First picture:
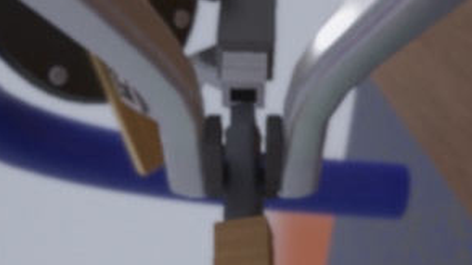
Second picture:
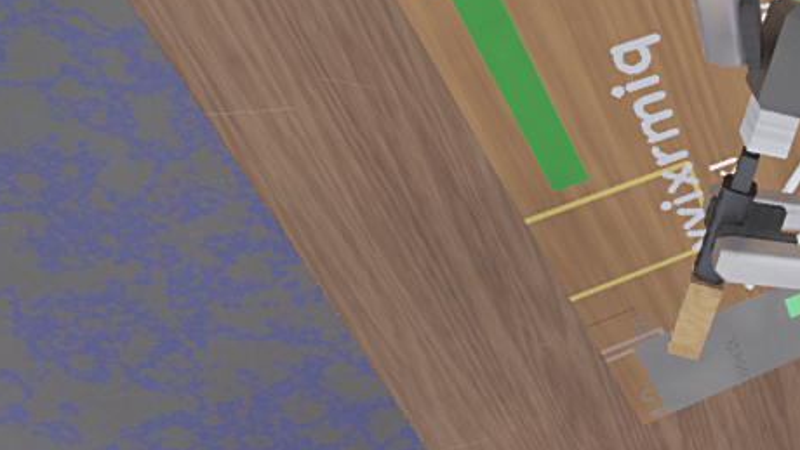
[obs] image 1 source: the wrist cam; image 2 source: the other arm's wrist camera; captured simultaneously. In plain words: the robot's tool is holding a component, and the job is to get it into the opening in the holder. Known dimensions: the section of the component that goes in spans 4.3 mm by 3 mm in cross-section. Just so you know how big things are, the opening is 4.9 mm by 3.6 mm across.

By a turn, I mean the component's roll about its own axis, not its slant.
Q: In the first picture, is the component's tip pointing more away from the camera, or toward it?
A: Away

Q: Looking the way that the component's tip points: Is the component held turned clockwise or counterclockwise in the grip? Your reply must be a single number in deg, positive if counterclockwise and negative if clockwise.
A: 13

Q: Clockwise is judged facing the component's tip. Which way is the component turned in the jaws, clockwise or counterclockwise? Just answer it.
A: Clockwise
